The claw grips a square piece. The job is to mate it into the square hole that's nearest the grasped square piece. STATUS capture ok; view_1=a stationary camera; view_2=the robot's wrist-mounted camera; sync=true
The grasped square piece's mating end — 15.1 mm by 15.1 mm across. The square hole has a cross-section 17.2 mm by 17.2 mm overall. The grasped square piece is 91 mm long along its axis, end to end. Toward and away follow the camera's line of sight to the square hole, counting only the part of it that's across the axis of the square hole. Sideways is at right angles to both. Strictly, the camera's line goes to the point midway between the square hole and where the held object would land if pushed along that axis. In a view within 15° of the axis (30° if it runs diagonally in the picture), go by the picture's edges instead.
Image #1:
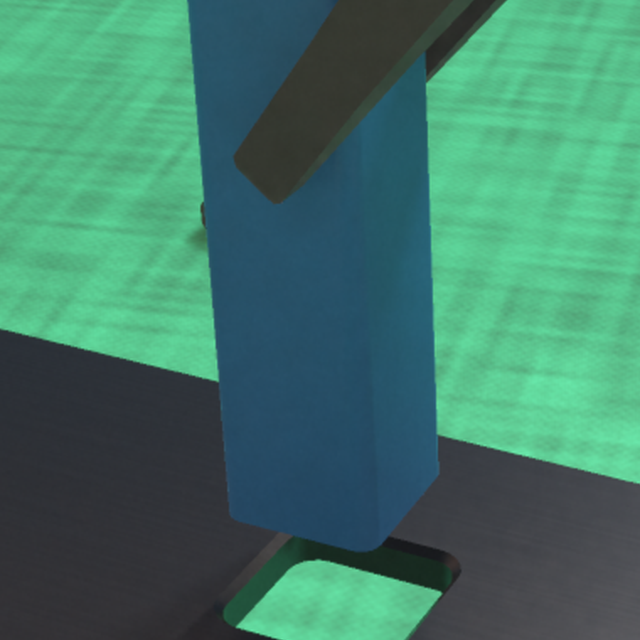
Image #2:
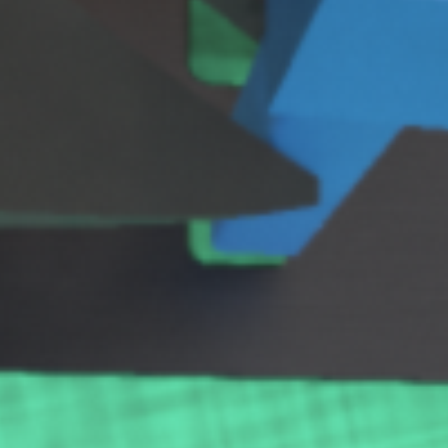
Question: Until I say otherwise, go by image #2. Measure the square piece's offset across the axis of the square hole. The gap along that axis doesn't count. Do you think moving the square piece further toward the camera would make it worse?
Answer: Yes
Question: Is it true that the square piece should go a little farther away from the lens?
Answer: Yes
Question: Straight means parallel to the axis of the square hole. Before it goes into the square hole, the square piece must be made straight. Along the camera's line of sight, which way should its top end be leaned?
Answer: Toward the camera
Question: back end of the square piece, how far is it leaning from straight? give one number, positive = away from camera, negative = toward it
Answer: +2°
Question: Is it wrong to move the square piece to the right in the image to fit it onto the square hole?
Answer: Yes
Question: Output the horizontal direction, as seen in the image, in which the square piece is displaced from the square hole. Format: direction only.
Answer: right
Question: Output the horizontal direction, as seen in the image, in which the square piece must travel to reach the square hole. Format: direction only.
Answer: left
